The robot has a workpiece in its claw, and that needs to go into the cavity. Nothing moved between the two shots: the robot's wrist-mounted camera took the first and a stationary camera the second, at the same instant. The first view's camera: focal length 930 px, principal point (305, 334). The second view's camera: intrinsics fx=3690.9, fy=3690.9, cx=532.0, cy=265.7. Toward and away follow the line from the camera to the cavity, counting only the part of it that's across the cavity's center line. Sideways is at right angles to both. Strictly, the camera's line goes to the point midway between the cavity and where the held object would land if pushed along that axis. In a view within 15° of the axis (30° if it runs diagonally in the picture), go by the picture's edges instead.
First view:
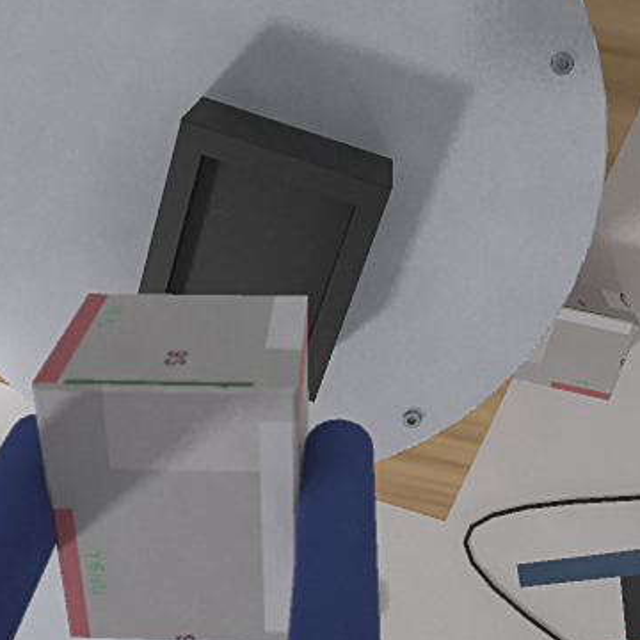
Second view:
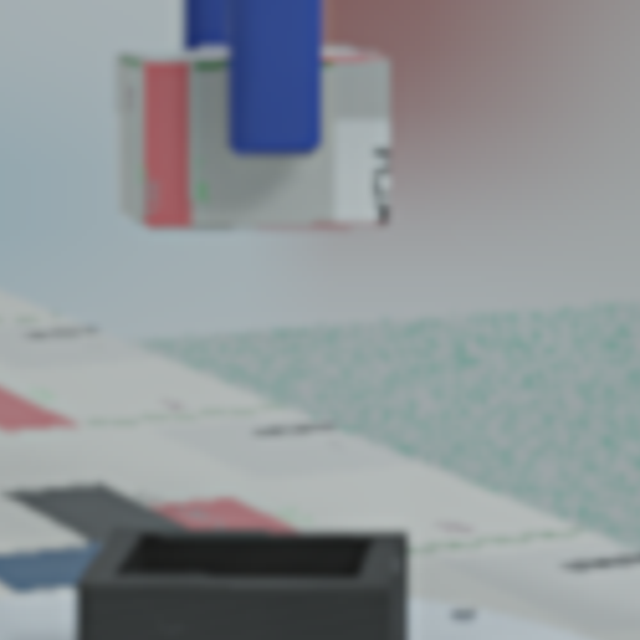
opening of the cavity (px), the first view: (251, 270)
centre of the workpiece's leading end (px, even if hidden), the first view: (205, 412)
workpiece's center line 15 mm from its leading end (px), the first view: (190, 467)
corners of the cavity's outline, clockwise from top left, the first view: (201, 154), (356, 205), (297, 374), (155, 329)
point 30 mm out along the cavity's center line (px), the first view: (228, 330)
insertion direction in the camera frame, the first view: [0.09, -0.43, 0.90]
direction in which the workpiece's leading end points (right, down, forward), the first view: [0.05, -0.44, 0.90]
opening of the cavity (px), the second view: (246, 555)
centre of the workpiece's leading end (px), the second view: (250, 220)
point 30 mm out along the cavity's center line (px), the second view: (245, 382)
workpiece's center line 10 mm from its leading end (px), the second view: (249, 161)
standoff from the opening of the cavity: 57.5 mm
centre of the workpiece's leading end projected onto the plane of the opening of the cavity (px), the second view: (252, 554)
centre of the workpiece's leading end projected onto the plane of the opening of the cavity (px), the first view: (256, 275)
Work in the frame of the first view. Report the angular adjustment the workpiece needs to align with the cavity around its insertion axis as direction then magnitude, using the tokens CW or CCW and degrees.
CW 18
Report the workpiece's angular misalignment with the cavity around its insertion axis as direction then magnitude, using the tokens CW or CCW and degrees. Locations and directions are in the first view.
CCW 18
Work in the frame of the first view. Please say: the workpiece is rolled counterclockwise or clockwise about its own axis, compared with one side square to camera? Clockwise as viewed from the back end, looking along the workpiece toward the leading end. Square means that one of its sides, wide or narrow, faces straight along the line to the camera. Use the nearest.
counterclockwise
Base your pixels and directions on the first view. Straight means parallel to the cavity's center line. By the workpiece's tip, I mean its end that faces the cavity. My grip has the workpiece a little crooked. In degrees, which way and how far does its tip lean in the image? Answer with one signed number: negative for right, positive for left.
3°
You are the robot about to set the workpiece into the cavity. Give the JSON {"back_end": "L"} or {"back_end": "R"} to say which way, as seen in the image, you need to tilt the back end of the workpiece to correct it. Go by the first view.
{"back_end": "L"}
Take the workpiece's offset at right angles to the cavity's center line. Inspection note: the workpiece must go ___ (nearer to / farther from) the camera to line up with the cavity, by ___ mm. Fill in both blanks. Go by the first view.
Nearer to, 0.7 mm
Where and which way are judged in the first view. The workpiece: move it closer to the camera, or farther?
Closer
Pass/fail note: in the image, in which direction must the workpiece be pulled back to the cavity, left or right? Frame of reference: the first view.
Left
